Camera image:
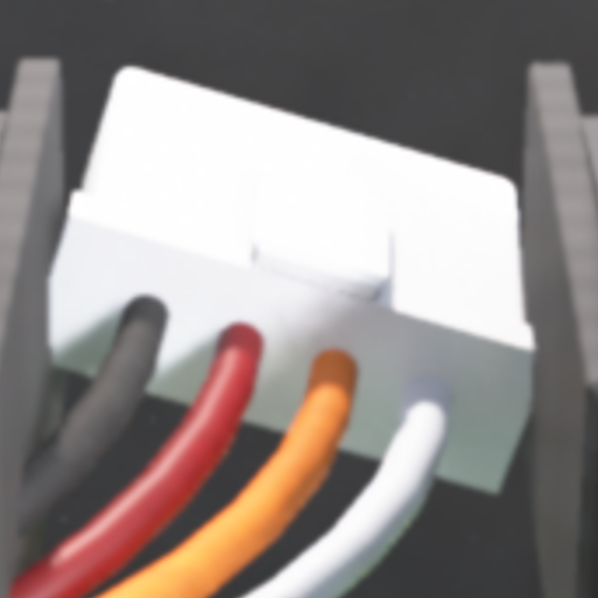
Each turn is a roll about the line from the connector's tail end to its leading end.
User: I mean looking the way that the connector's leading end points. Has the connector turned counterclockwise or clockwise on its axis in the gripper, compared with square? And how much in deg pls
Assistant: Clockwise, 17 degrees
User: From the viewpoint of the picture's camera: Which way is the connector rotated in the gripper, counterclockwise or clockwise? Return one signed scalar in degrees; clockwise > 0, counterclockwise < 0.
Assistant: 17
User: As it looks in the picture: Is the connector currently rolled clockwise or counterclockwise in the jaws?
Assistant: Clockwise
